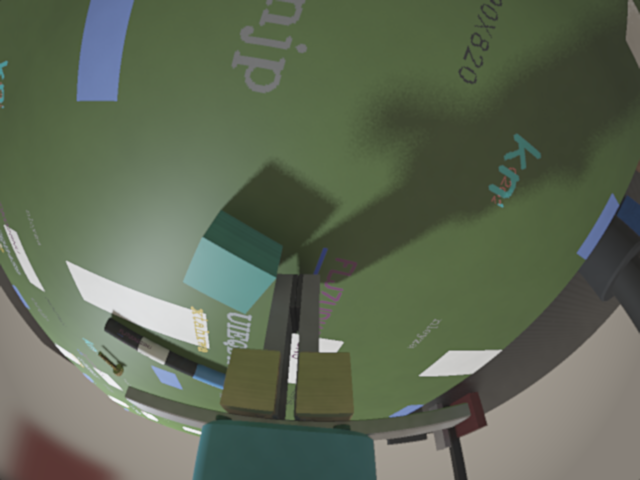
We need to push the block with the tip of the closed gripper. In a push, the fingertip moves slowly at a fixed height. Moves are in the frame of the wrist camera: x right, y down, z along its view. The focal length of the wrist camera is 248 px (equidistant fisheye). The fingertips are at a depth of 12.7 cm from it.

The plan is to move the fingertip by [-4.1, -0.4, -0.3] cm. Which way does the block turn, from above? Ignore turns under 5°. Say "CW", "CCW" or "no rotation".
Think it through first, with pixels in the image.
The push goes from [299, 288] to [223, 279].
In the image, it goes mostly left.
The center of mass is at [231, 264]. Projected to the push's height, it's at [233, 259].
The push's line passes below the center of mass.
Pushing left, below the center of mass, turns it clockwise.
Answer: CW
